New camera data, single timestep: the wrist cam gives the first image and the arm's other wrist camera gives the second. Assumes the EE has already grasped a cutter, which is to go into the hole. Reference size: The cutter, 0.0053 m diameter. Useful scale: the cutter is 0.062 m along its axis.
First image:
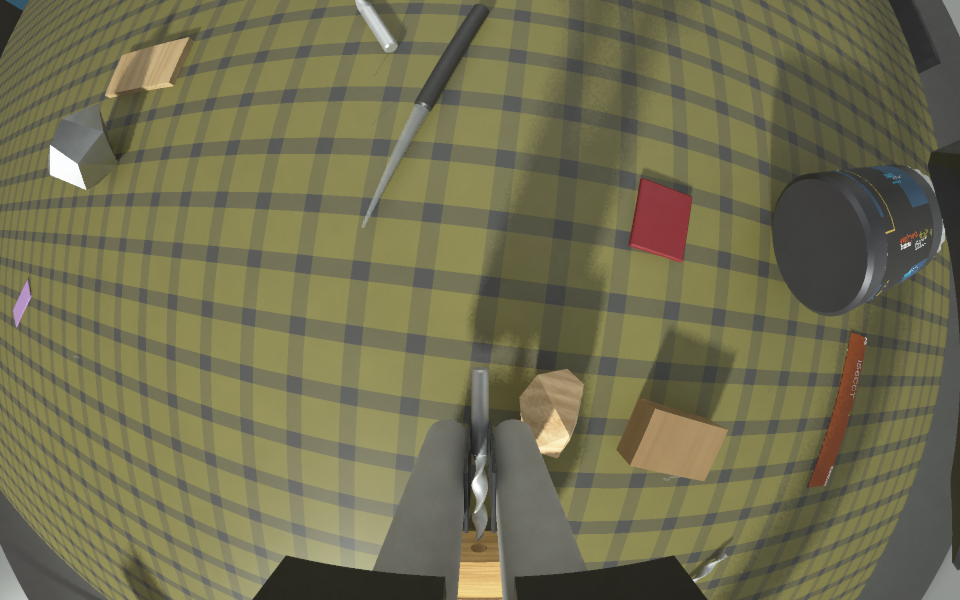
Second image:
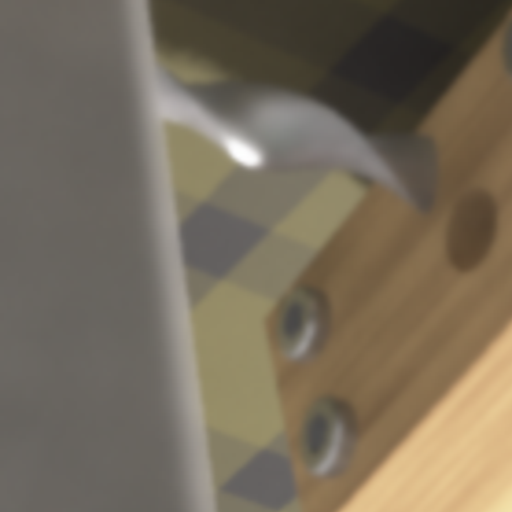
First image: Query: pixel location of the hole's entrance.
(478, 547)
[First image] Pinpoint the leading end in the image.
(479, 536)
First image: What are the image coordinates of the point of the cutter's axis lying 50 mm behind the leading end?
(480, 407)
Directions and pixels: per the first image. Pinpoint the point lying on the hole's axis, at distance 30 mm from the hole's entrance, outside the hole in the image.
(478, 475)
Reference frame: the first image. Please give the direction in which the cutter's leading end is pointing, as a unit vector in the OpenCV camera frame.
[0.00, 1.00, 0.05]
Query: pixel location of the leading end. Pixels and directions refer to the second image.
(427, 174)
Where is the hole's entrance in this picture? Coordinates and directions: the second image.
(471, 228)
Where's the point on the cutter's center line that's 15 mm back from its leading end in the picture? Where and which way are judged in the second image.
(227, 116)
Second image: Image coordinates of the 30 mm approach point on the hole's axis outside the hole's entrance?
(51, 99)
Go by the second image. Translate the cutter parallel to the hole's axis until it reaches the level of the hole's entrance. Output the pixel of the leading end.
(460, 184)
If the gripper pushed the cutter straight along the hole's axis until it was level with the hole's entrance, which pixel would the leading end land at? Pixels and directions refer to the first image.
(479, 542)
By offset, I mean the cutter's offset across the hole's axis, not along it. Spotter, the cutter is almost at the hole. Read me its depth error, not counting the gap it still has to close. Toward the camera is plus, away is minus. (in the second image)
-2.5 mm
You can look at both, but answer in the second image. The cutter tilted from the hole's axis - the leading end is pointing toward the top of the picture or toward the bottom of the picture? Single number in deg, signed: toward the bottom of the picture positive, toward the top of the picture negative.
-1
